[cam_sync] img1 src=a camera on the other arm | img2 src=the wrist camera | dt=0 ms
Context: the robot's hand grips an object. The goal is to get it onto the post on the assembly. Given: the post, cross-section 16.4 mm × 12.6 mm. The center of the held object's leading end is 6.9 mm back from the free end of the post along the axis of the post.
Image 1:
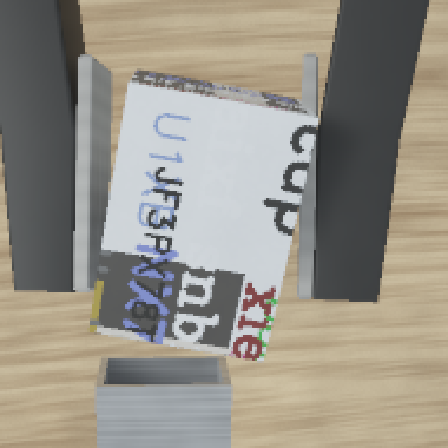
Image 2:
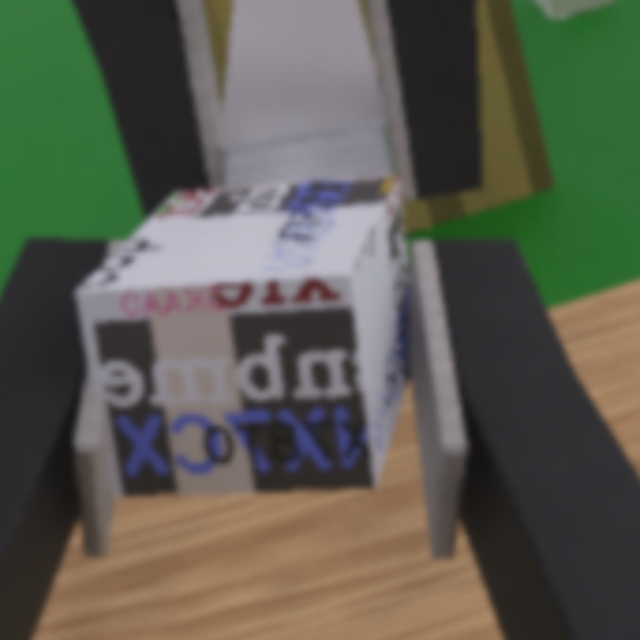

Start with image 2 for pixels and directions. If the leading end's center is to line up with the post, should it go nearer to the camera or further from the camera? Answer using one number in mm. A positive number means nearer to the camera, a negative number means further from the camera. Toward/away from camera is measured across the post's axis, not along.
-3

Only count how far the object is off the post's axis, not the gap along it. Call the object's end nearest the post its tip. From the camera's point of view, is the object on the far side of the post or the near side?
The near side

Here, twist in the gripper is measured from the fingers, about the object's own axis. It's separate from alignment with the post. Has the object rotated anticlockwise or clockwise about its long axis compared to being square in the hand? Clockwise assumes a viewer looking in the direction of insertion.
Anticlockwise

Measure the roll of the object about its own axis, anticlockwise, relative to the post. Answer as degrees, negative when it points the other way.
-1.3

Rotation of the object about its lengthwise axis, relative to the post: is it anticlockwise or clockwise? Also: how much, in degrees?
1.3 degrees clockwise

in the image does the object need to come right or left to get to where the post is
right

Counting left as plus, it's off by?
2 mm

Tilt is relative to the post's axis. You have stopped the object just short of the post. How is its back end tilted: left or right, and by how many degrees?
Left, 11.0°

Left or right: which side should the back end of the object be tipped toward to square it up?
Right

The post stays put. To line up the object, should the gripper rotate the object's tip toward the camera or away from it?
Rotate the tip 5.3° toward the camera.

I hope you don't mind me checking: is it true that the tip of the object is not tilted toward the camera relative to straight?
Yes

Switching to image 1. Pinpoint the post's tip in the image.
[163, 370]

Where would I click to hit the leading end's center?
[177, 323]

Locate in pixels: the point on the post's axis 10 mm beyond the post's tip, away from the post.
[162, 292]

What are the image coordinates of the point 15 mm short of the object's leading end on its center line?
[200, 204]

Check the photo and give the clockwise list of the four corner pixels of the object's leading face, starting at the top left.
[101, 287], [254, 314], [263, 363], [88, 333]

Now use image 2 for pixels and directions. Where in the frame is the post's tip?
[318, 268]

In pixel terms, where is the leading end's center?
[297, 271]

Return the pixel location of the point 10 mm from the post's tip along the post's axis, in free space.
[322, 312]

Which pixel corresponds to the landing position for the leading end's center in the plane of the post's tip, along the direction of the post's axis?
[296, 242]

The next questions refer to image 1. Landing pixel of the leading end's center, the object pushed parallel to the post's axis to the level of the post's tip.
[177, 377]
